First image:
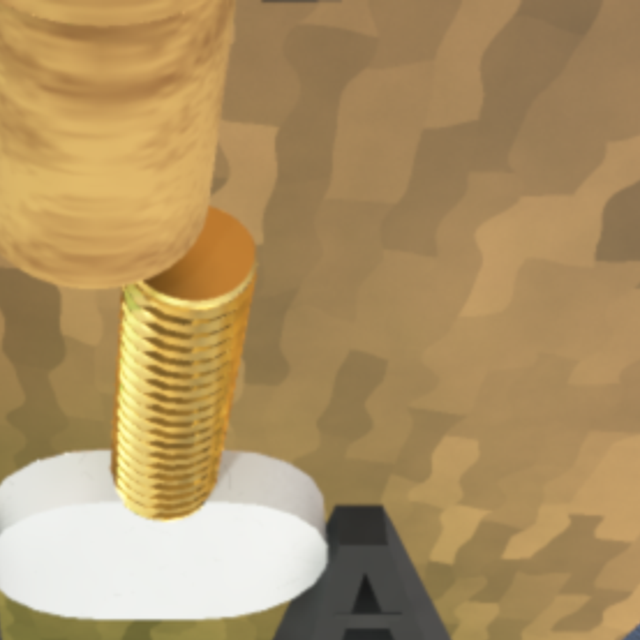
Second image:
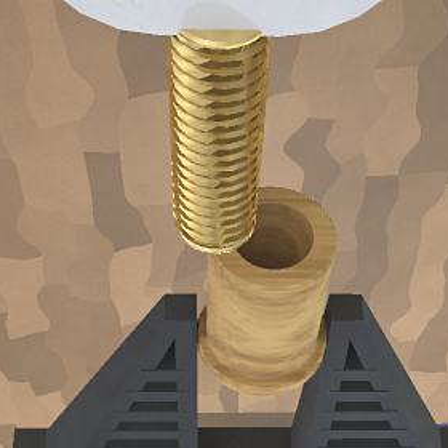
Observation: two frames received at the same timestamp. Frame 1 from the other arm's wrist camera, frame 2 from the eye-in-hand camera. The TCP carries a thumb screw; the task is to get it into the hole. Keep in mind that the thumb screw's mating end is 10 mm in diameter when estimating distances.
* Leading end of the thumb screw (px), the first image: [191, 251]
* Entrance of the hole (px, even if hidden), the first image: [92, 201]
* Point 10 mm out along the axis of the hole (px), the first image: [89, 297]
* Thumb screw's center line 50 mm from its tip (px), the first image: [150, 580]
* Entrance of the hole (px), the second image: [272, 235]
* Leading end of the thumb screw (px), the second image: [214, 222]
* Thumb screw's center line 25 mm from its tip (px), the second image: [218, 51]
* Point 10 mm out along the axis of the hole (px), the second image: [279, 180]
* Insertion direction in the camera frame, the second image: [-0.03, 0.41, 0.91]
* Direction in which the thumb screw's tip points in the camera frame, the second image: [-0.03, 0.41, 0.91]
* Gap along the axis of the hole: 3.8 mm
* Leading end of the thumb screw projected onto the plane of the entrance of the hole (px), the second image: [214, 242]
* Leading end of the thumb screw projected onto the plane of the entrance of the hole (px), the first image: [196, 213]

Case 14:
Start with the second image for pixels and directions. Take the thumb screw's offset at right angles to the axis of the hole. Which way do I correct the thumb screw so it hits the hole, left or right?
right

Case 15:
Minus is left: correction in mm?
7.1 mm

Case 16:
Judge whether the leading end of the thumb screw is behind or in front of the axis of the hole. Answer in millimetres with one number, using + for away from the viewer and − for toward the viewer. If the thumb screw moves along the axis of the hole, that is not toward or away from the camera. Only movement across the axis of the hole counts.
-1.6

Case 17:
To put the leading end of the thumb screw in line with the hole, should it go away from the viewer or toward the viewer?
Away

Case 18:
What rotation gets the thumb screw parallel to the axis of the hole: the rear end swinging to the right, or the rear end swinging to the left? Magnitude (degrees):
0°

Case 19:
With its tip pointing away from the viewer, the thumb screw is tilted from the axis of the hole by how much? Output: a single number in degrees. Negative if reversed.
0

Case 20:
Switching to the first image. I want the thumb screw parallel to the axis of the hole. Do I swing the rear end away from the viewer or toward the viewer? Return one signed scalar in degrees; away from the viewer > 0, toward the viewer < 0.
0
